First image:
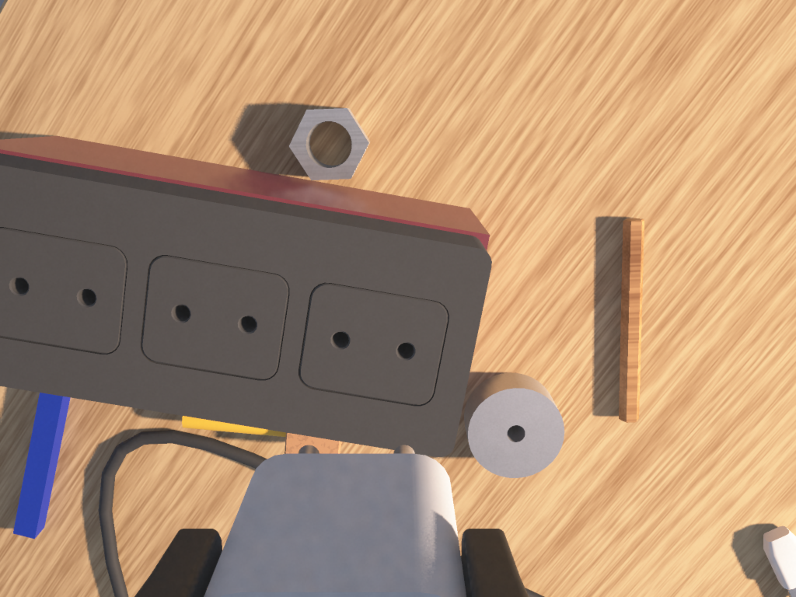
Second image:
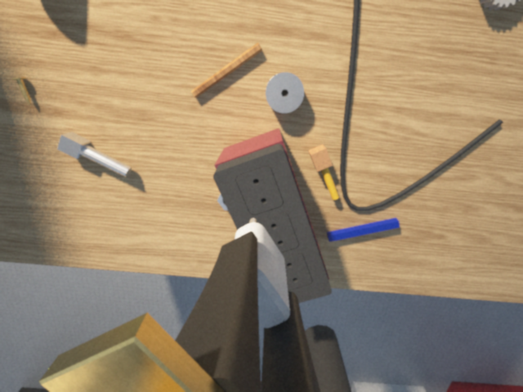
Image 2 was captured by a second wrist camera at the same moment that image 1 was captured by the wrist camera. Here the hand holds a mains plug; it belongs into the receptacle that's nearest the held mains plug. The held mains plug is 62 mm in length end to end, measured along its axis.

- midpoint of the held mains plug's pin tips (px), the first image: (356, 454)
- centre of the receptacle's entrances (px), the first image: (373, 345)
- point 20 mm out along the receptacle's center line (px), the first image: (370, 368)
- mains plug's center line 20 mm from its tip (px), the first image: (350, 502)
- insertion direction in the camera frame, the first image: [0.00, -0.23, 0.97]
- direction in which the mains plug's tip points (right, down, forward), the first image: [0.00, -0.23, 0.97]
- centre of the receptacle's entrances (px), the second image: (260, 191)
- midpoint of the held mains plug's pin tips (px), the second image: (260, 232)
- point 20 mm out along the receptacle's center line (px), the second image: (259, 200)
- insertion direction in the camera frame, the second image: [0.00, -0.39, 0.92]
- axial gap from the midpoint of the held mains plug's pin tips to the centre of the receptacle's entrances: 69 mm
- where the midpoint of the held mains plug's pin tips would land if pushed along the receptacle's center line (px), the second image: (262, 191)
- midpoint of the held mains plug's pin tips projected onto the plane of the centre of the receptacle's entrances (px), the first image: (369, 350)
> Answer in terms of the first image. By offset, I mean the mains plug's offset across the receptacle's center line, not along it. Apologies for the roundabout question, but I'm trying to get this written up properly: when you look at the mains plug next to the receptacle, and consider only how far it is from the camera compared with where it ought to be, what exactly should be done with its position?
Move it closer to the camera
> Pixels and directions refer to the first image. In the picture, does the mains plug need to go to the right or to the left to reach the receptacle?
It needs to go to the right.
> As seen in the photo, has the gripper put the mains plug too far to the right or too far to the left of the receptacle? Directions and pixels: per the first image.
It has put it too far to the left.
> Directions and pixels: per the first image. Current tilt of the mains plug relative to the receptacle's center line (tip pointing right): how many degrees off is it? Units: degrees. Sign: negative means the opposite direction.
0
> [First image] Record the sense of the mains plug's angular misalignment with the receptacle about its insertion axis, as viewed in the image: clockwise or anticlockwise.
anticlockwise
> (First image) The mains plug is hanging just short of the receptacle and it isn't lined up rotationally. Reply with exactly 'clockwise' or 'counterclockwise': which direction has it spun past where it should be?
counterclockwise
